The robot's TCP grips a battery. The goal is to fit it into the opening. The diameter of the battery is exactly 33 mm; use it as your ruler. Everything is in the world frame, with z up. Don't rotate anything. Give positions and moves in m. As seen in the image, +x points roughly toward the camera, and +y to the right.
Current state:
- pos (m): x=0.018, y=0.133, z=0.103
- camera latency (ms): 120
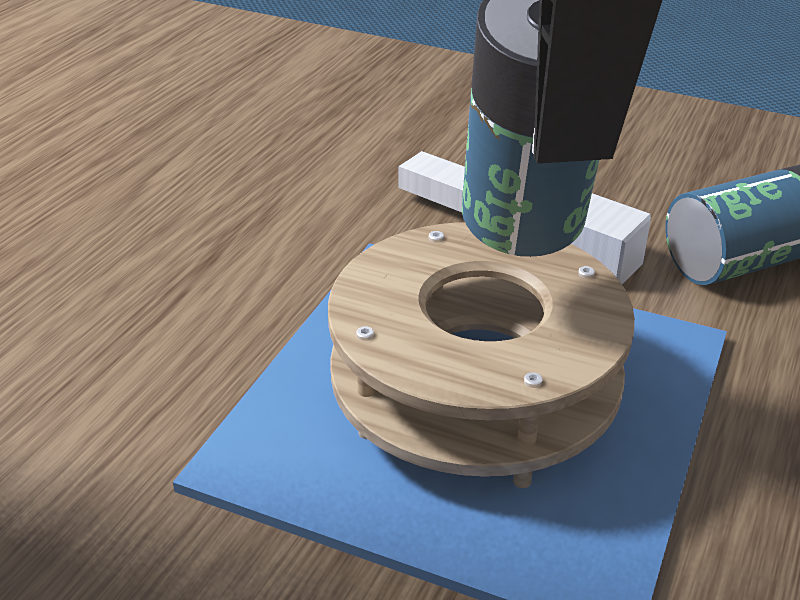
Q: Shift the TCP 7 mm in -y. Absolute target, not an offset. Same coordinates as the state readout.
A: x=0.018, y=0.126, z=0.103

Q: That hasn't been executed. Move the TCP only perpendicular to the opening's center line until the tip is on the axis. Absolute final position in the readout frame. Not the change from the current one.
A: x=0.019, y=0.124, z=0.103

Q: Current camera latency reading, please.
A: 120 ms
